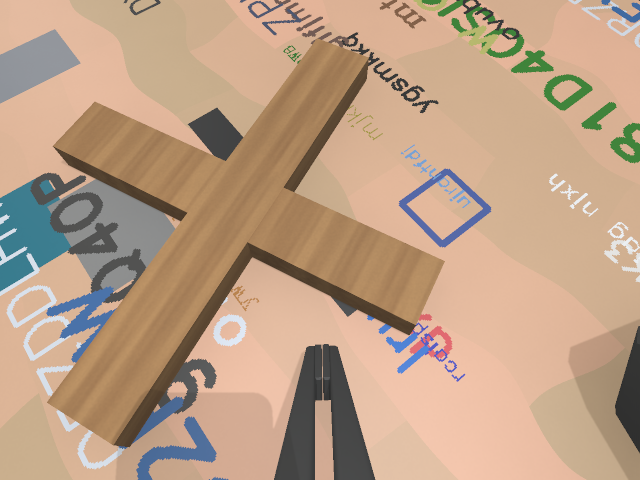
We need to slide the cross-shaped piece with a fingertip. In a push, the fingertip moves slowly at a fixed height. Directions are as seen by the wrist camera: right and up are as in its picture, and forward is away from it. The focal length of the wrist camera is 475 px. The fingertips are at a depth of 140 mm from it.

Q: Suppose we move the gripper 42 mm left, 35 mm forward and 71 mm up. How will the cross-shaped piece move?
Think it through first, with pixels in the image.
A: The push goes from (322, 354) to (206, 138).
In the image, it goes mostly up.
The center of mass is at (238, 208).
The push's line passes through the center of mass.
Pushing up, through the center of mass, slides it with almost no turn.
Answer: It slides along with almost no turn.
